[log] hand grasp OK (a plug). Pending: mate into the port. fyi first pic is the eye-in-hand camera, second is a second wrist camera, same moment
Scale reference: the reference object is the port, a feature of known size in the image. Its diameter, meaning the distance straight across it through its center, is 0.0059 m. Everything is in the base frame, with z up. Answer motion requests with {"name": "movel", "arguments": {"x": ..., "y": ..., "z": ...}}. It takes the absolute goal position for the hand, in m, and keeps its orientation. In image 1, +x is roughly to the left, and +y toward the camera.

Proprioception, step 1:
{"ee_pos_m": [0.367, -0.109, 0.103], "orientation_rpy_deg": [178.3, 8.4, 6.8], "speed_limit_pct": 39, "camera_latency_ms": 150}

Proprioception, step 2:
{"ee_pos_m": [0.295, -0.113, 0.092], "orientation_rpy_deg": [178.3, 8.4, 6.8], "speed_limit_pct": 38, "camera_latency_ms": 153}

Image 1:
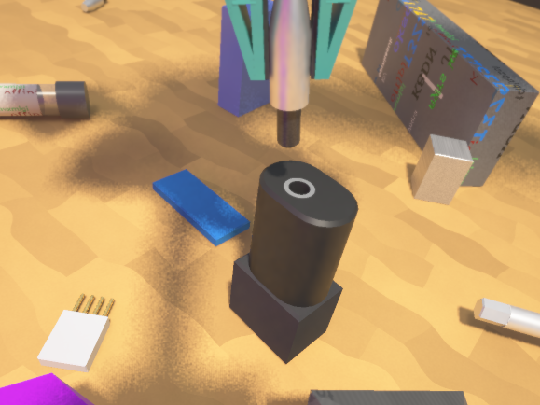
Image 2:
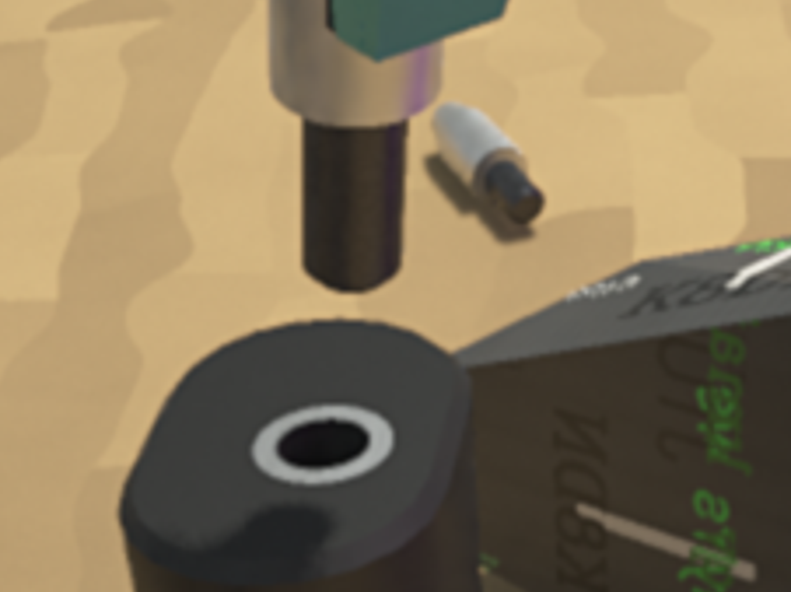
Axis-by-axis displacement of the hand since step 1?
[-0.072, -0.004, -0.011]
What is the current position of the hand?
[0.295, -0.113, 0.092]
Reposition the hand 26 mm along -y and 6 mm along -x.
{"name": "movel", "arguments": {"x": 0.289, "y": -0.139, "z": 0.092}}
